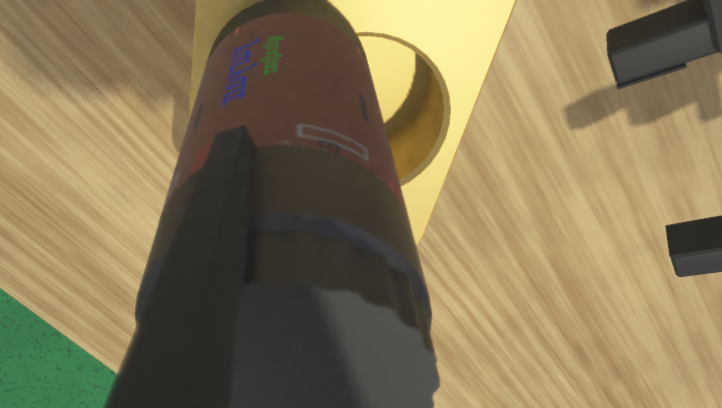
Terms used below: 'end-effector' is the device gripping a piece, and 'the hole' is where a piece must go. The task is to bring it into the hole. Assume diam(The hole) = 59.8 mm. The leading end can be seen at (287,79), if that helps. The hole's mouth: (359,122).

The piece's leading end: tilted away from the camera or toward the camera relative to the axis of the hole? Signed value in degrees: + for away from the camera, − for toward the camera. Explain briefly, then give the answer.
If it were straight, the piece would be seen about 21° from end-on
It's seen about 23° from end-on
Its back end leans 23 - 21 = 2° away from the camera, so its leading end points toward the camera
Final answer: -2
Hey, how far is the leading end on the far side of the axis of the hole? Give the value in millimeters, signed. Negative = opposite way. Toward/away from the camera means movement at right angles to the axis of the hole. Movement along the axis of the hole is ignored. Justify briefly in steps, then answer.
Leading end at (287,79), hole at (359,122)
Gap along the axis ≈ 3.4 mm
Pushed straight in, it lands at (287,75)
Its miss has a component of 49.3 px toward the camera
Scale that way ≈ 2.71 px/mm
Offset = 49.3 / 2.71 = 18.2 mm
Final answer: -18.2
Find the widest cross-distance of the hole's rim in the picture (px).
169 px
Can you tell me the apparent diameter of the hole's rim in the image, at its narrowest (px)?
153 px
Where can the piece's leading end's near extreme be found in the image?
(283,2)
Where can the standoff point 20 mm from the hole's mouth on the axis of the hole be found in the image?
(362,149)
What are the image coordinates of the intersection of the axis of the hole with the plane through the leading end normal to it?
(360,127)
